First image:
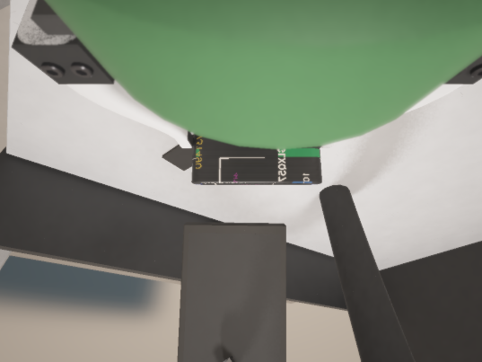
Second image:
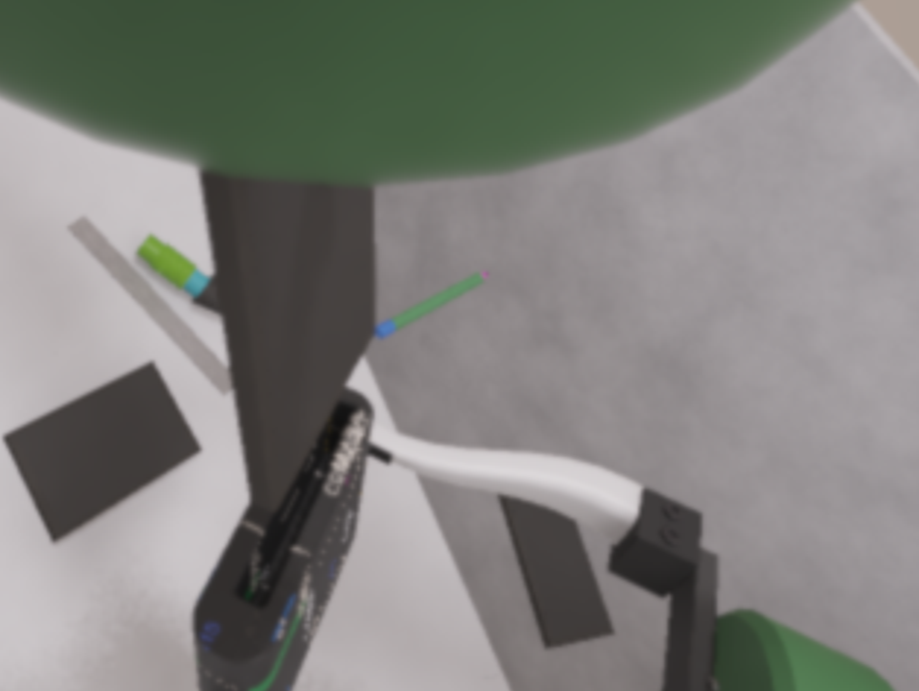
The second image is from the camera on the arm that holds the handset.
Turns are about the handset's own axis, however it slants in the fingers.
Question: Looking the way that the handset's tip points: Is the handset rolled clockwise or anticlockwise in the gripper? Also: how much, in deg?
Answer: 29° clockwise
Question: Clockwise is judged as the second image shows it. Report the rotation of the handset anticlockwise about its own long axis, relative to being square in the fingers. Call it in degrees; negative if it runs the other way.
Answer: -29
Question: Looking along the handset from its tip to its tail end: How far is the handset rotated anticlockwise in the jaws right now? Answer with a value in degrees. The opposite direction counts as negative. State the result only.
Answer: +29
